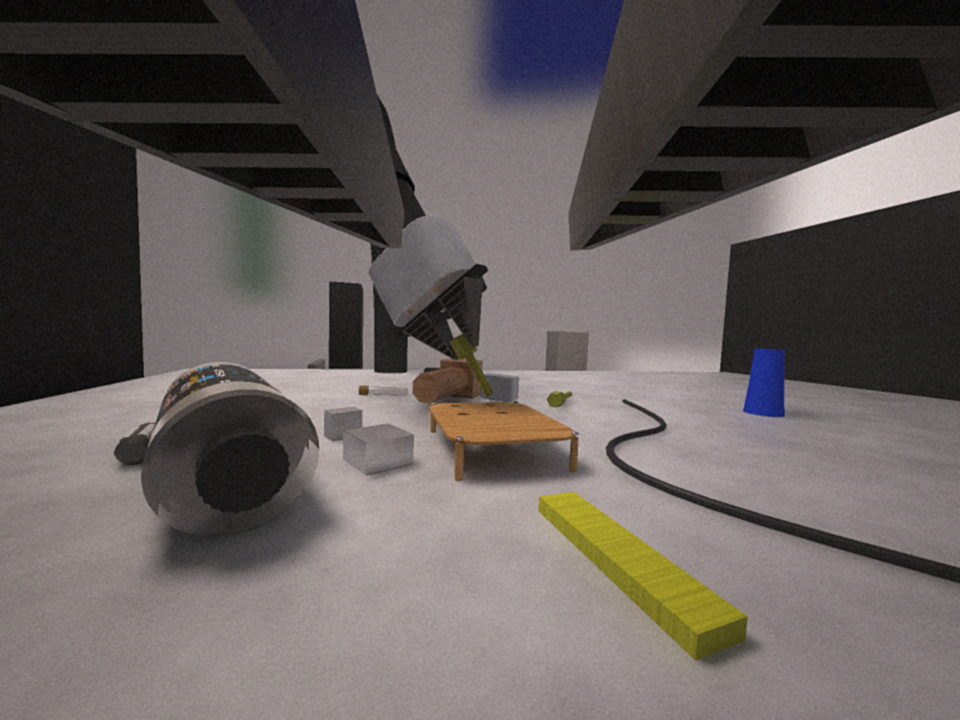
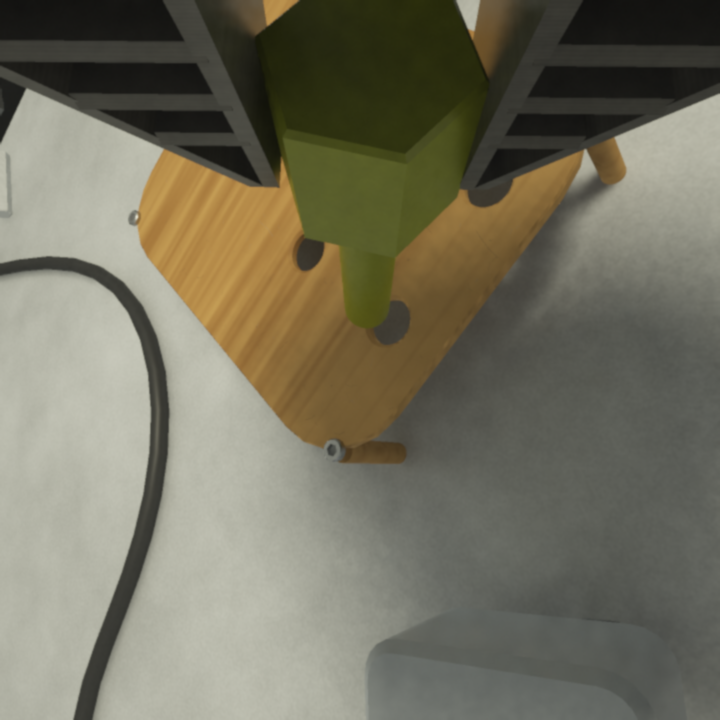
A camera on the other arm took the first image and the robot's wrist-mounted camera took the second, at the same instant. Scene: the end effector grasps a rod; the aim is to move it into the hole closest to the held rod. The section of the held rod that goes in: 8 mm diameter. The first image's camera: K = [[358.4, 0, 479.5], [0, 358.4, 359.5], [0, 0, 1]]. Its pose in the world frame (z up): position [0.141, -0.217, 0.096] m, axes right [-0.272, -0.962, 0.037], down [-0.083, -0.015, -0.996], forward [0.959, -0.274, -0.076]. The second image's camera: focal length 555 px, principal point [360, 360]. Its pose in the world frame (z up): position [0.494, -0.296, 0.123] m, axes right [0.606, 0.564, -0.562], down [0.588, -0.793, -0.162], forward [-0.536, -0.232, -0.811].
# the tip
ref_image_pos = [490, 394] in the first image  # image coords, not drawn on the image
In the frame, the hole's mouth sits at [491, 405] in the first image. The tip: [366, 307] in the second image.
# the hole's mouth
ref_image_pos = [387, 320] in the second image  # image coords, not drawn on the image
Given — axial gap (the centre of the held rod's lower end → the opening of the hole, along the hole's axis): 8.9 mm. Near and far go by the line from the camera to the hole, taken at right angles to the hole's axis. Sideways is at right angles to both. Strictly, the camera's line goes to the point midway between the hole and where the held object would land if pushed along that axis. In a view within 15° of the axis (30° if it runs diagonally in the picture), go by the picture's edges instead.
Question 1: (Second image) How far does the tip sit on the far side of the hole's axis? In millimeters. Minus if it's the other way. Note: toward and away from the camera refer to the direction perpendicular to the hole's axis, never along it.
-0.8

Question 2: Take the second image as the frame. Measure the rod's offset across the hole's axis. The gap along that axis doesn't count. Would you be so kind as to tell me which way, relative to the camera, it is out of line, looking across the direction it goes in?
Toward the camera

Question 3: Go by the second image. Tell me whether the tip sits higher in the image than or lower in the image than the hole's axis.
higher

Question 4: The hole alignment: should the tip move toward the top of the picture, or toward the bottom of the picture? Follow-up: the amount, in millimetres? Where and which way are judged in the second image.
0.8 mm down

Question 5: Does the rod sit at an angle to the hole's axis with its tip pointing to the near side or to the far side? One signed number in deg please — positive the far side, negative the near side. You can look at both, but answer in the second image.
29

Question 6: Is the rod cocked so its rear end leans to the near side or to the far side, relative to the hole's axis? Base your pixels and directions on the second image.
near side

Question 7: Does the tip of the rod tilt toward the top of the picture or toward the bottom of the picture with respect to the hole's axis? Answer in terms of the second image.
down

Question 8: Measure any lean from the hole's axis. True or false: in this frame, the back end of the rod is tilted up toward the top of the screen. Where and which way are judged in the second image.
True
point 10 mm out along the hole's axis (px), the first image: [491, 393]
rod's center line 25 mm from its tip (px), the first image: [476, 369]
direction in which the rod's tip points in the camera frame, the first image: [0.47, 0.86, -0.17]
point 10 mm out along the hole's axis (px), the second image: [358, 308]
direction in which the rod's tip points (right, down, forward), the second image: [0.01, 0.25, 0.97]
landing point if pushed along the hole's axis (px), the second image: [392, 318]
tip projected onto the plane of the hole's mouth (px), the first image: [489, 405]
